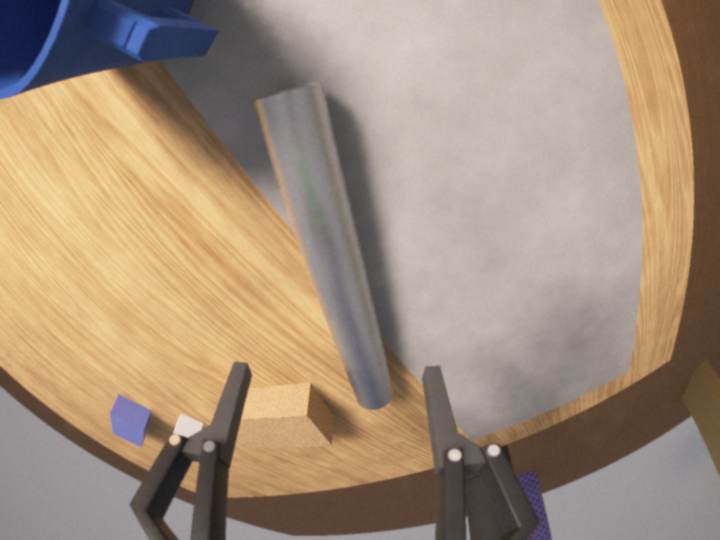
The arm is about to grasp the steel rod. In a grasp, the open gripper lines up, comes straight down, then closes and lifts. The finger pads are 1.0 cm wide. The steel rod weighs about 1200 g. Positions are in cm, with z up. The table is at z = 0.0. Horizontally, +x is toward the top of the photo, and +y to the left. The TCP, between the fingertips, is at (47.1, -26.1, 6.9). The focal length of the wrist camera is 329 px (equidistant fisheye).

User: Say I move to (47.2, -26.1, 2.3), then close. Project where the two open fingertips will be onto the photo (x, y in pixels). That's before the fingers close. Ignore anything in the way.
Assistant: (270, 301) and (412, 302)

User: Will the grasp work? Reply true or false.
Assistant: false
